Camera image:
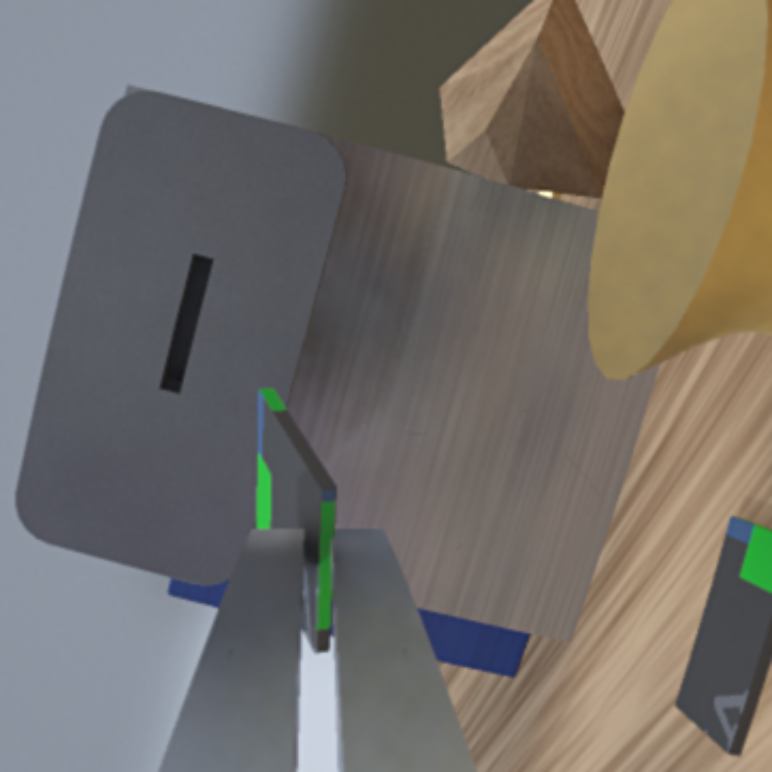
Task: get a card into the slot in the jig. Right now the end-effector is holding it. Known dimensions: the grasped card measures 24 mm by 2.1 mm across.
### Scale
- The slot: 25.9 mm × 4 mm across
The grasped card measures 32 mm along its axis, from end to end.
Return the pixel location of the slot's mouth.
(186, 324)

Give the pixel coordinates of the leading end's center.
(264, 463)

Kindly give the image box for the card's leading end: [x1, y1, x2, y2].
[256, 387, 272, 535]

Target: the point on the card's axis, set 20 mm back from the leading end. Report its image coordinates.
(300, 528)

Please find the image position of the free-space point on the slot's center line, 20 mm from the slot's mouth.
(173, 338)

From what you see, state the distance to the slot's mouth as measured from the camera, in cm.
21.6 cm

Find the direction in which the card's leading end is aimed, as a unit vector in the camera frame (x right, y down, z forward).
[-0.27, -0.33, 0.90]

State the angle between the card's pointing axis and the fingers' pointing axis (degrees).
20°

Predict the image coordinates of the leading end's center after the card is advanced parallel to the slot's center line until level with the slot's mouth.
(275, 405)

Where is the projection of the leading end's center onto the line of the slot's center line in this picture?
(151, 361)

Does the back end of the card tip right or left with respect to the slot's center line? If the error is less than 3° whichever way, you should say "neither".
right

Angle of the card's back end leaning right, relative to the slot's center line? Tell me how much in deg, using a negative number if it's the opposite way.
16

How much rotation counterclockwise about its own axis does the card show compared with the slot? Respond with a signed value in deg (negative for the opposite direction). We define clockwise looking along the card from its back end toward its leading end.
15

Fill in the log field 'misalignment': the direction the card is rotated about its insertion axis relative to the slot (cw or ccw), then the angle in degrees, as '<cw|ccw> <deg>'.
ccw 15

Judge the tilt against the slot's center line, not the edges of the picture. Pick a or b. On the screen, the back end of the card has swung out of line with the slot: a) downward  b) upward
a

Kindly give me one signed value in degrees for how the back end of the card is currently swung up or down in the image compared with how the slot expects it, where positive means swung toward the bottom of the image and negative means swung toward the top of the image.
+12°

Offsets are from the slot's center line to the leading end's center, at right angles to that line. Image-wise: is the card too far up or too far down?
Too far down
